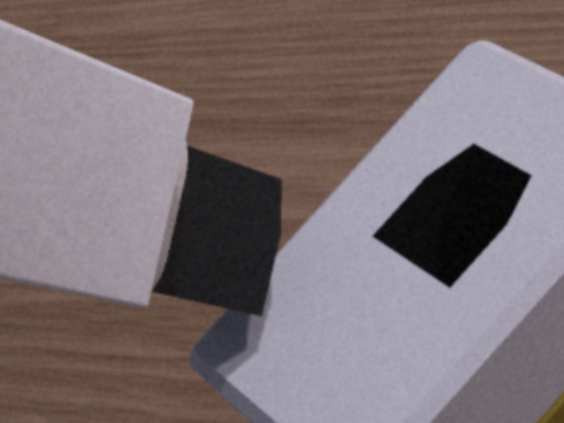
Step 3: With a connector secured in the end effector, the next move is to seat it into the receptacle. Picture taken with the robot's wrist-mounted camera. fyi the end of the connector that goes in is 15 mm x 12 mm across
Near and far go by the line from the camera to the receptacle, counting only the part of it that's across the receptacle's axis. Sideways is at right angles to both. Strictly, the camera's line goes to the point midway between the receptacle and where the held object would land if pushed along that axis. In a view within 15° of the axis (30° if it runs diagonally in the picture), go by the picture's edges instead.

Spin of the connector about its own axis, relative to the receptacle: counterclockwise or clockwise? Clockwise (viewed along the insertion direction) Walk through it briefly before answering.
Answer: Across its leading end, its midline runs from (226, 307) to (256, 176)
Matched to the receptacle, that would run from (213, 300) to (270, 181)
So it's rolled about 18° counterclockwise
Final answer: counterclockwise

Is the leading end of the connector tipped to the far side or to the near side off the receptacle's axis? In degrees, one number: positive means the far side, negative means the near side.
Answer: +5

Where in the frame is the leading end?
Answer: (241, 242)

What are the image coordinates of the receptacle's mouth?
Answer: (456, 210)

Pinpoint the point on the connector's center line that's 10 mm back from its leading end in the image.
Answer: (175, 223)

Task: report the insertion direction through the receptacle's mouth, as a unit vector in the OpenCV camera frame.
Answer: [0.40, 0.41, 0.82]

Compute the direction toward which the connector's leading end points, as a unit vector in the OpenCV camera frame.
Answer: [0.67, 0.09, 0.74]

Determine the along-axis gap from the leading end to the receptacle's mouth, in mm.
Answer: 5.7 mm

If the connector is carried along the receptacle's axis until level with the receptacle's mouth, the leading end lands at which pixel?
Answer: (262, 268)

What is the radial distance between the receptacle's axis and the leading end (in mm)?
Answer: 23.2 mm
